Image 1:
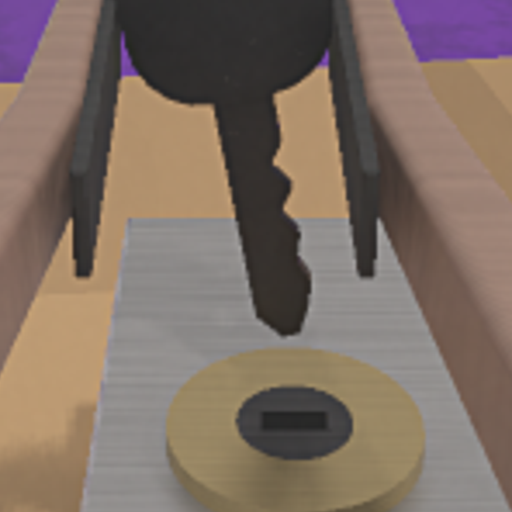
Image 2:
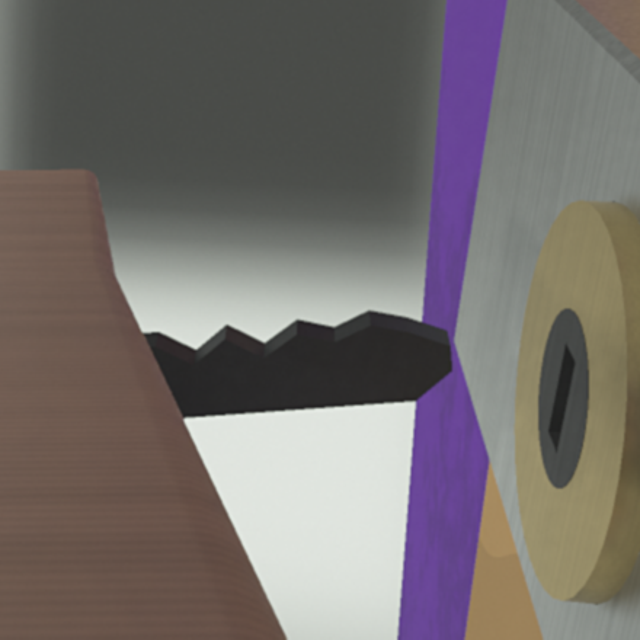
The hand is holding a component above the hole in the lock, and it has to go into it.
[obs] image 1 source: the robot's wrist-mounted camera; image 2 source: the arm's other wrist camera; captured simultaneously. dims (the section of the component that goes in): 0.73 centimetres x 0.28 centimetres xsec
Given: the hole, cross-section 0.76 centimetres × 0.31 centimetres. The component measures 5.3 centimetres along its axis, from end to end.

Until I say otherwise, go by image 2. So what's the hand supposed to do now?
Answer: Swing the component's back end 9 degrees up in the image and 7 degrees closer to the camera, pivoting on its leading end. Shift the component 3 mm down in the image and 6 mm closer to the camera. Then push it straight in.
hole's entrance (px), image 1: (294, 421)
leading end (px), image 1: (290, 329)
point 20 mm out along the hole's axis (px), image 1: (295, 254)
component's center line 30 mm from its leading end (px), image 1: (241, 85)
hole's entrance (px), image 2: (562, 398)
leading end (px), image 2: (449, 350)
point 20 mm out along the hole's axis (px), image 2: (286, 377)
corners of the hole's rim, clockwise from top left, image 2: (566, 342), (576, 362), (557, 453), (548, 431)
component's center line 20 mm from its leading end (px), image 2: (199, 371)
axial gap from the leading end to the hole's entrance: 7 mm
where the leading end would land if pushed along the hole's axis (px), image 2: (543, 356)
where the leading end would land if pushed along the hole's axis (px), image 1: (290, 385)
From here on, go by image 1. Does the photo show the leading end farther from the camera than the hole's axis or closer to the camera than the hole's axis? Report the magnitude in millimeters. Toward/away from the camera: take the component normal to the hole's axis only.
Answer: farther, 7 mm
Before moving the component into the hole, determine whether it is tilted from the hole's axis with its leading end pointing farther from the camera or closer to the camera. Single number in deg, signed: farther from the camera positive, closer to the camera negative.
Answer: -1
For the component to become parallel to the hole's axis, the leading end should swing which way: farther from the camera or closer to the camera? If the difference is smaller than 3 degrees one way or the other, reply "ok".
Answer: ok
